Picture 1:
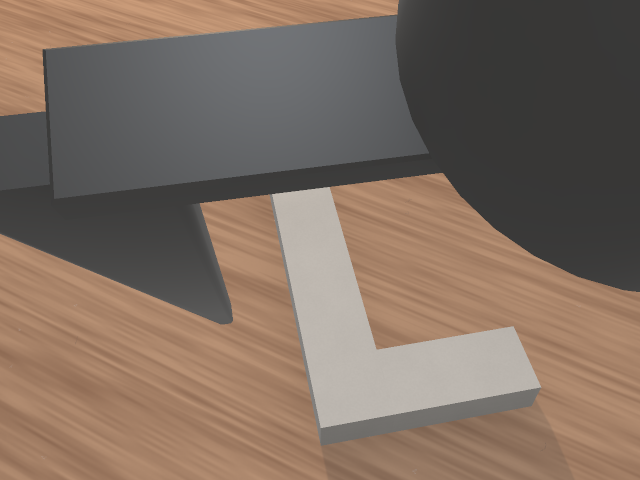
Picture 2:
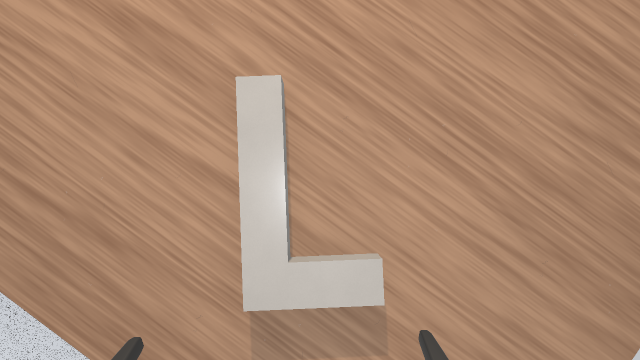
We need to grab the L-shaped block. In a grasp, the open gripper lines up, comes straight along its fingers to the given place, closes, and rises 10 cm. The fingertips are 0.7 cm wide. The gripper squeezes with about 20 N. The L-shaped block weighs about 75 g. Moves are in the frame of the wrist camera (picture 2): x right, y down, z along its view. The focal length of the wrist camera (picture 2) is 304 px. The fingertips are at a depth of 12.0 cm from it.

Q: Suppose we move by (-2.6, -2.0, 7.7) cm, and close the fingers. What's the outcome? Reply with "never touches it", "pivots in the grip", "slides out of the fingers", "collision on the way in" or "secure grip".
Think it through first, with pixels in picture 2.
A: Open fingertips: (172, 248) and (340, 244)
Their height above the table: -0.1 cm
Way in: a finger hits the L-shaped block at (346, 265).
Answer: collision on the way in

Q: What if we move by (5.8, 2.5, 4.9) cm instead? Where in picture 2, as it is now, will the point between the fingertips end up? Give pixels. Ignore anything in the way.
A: (397, 338)

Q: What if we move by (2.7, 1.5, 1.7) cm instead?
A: (346, 351)
